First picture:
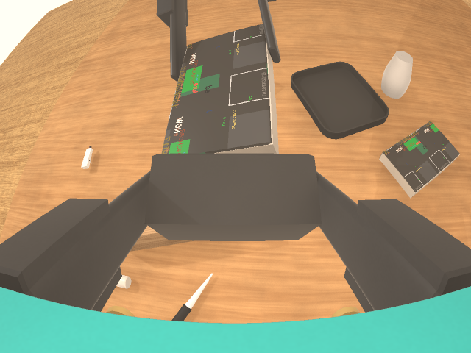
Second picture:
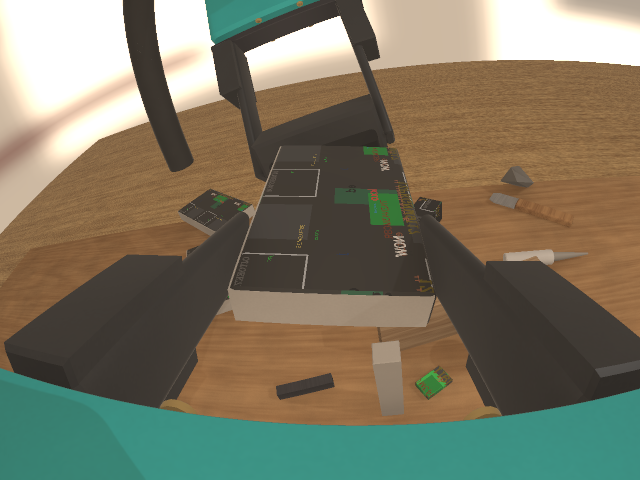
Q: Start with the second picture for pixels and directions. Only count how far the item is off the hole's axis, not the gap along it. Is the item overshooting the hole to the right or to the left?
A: right

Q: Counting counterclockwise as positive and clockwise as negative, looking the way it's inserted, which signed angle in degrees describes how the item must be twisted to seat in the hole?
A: 20°

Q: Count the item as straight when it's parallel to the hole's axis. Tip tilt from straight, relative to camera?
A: 5° toward the camera.

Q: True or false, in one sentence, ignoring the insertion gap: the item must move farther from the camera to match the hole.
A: True, it must move farther from the camera.

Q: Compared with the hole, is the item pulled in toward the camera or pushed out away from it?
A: Pulled in

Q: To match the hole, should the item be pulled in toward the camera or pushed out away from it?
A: Pushed out
